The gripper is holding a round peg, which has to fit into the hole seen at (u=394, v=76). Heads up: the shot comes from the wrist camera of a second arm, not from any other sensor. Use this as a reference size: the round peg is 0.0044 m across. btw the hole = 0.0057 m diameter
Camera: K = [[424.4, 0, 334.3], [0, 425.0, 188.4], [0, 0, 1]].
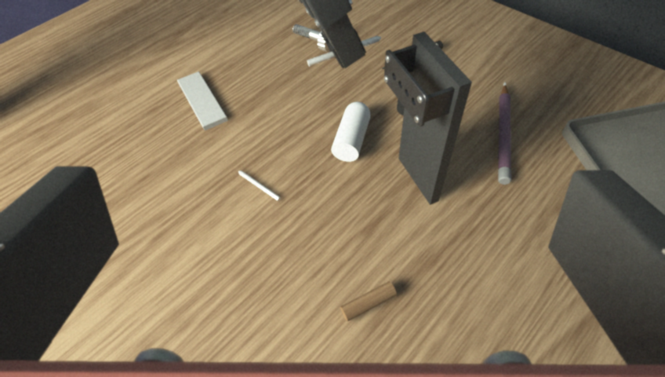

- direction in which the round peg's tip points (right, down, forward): [0.93, -0.36, 0.09]
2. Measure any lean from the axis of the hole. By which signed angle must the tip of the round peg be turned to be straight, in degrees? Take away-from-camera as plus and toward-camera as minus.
+5°
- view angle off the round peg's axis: 73 deg
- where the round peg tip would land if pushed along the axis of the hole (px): x=383, y=36
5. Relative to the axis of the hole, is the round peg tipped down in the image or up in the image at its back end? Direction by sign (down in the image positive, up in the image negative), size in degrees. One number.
2
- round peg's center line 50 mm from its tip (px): x=316, y=60
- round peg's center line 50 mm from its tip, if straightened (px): x=317, y=57
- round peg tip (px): x=380, y=37
